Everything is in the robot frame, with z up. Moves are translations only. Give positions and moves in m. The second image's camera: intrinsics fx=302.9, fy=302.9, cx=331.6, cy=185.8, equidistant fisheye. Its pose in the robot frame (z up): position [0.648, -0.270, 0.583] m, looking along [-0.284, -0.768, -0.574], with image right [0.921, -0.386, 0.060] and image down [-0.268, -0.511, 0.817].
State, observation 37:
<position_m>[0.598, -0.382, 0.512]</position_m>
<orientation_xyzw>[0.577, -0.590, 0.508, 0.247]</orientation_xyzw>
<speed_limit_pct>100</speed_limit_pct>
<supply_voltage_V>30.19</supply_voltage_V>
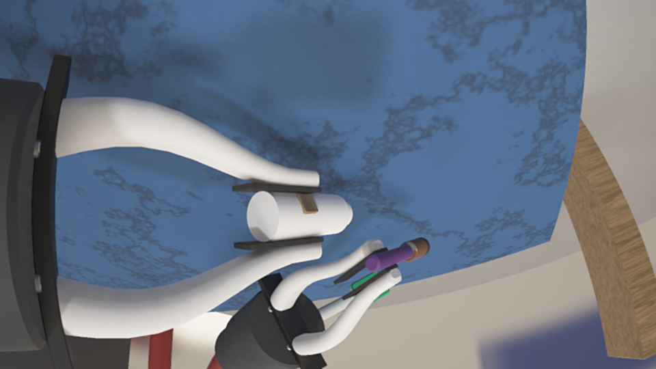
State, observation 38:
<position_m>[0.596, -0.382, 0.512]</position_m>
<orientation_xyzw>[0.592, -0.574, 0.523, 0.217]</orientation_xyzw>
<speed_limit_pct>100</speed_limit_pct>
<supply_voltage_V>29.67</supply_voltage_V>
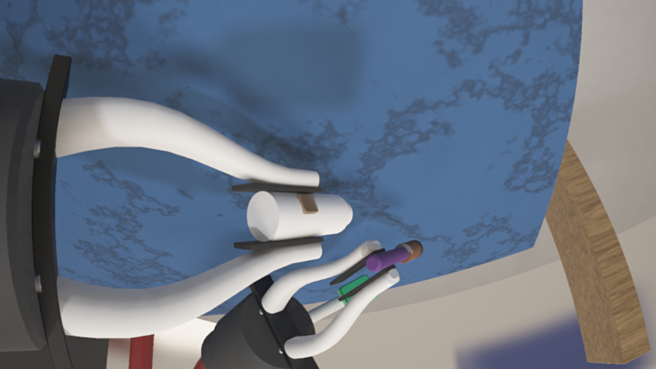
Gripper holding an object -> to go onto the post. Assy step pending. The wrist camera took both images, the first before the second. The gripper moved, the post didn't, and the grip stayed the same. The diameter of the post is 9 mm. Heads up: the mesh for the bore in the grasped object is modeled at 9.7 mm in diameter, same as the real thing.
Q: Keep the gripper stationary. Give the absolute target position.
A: [0.596, -0.382, 0.512]
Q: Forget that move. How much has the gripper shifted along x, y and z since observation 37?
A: [-0.002, 0.000, 0.000]
